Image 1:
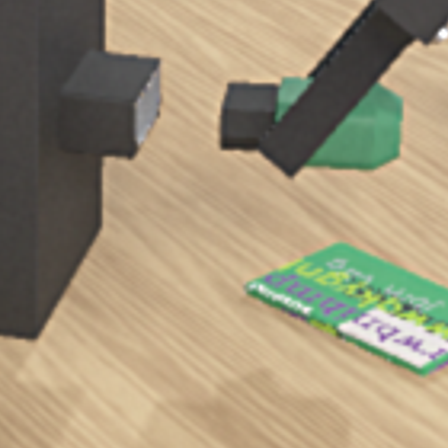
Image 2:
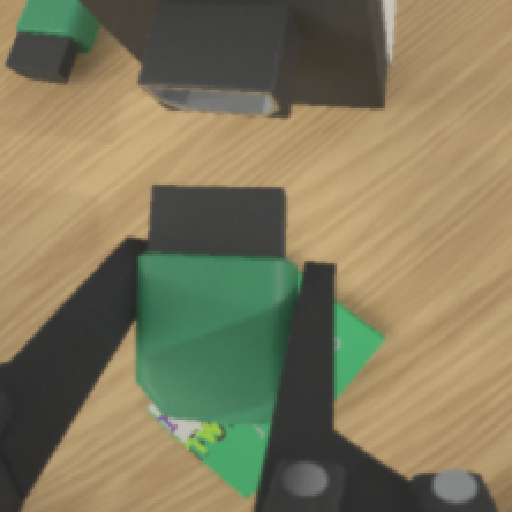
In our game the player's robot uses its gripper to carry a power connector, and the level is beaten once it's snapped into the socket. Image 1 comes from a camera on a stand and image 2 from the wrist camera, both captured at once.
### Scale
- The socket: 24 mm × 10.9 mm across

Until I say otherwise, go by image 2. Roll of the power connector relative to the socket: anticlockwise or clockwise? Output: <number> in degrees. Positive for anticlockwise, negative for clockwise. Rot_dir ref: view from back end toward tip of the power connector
-7

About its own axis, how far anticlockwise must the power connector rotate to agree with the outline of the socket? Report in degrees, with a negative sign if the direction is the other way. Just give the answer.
7

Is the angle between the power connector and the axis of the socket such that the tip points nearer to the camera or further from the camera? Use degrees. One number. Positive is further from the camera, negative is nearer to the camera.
3
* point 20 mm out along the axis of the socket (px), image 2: (194, 205)

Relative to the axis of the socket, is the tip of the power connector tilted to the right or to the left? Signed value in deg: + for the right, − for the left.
-6

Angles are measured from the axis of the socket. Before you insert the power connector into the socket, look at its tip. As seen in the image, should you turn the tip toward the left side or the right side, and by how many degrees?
The right side, 6 degrees
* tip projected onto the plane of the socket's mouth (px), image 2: (236, 106)
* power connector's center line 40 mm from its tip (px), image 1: (397, 127)
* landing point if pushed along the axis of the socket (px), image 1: (152, 108)
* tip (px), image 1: (223, 117)
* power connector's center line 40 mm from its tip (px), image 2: (217, 412)
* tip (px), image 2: (222, 192)
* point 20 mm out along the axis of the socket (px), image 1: (233, 118)
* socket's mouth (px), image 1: (148, 108)
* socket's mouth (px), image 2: (213, 101)
